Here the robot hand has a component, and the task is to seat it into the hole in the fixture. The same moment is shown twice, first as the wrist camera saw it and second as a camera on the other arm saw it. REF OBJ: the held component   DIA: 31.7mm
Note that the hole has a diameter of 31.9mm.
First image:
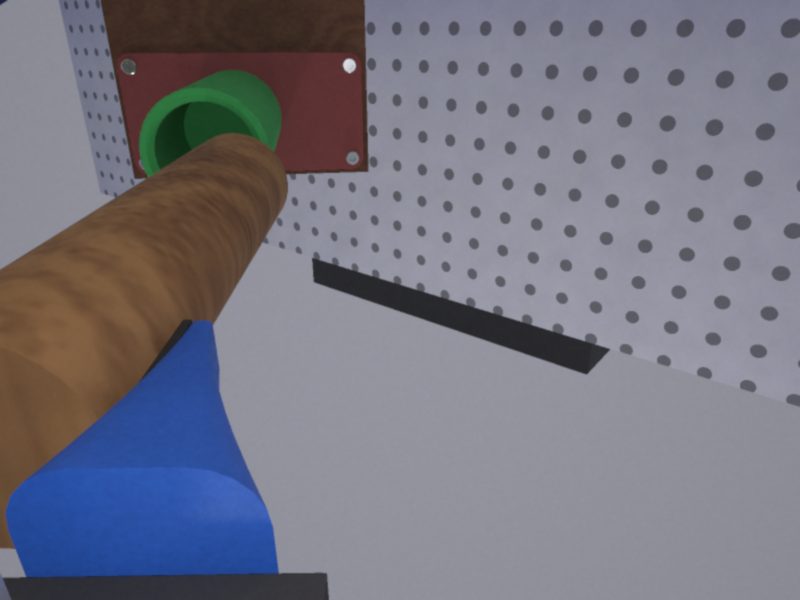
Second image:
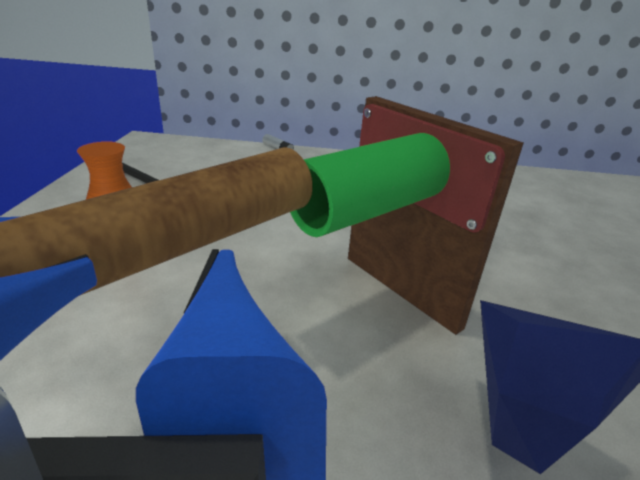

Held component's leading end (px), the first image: (238, 183)
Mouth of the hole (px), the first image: (205, 154)
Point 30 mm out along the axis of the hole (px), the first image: (188, 175)
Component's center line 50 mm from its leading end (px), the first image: (191, 232)
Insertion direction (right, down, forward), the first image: [-0.15, -0.42, 0.90]
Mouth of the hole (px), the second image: (306, 199)
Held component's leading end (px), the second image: (290, 178)
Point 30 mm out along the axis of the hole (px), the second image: (255, 214)
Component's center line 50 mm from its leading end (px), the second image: (205, 206)
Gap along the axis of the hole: 0.37 cm
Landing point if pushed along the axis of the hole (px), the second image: (296, 177)
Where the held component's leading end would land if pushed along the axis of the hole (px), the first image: (239, 180)
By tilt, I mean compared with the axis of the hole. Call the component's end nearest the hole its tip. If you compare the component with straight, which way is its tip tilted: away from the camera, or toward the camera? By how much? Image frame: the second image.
Away from the camera, 6 degrees
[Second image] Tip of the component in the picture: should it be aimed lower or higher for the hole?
lower
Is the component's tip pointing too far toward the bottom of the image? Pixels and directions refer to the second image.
No
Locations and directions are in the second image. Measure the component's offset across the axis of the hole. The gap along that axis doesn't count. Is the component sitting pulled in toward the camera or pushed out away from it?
Pushed out away from the camera, 3.9 mm.
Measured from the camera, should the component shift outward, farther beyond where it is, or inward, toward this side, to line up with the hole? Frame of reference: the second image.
Inward
